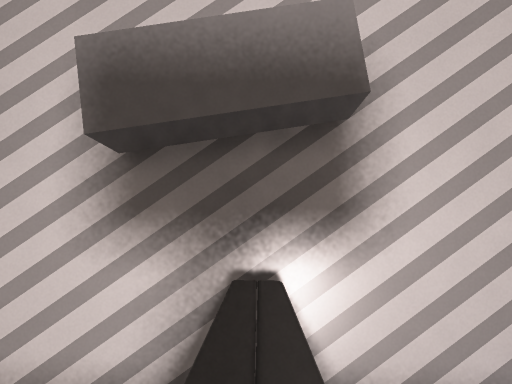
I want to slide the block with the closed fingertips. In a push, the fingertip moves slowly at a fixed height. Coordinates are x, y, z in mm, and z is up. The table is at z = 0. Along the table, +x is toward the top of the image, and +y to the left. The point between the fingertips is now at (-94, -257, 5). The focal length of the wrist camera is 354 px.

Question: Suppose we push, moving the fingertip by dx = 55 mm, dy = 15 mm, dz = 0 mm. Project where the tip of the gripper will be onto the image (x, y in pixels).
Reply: (203, 88)

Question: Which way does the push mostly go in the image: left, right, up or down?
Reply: up

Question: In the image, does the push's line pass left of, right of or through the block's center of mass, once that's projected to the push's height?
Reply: Left of it

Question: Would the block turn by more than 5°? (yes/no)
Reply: yes

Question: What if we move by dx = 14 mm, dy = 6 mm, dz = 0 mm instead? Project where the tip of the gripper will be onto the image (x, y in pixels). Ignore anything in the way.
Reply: (233, 238)
